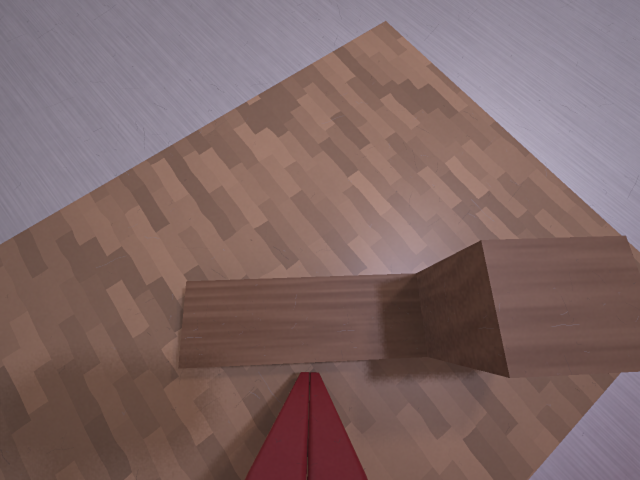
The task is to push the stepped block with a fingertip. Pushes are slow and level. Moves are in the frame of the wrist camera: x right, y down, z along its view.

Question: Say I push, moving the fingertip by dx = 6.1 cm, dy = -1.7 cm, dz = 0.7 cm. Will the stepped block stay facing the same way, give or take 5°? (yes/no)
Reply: yes

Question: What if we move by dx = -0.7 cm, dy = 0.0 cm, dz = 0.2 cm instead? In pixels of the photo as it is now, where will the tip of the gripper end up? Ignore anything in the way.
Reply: [294, 377]
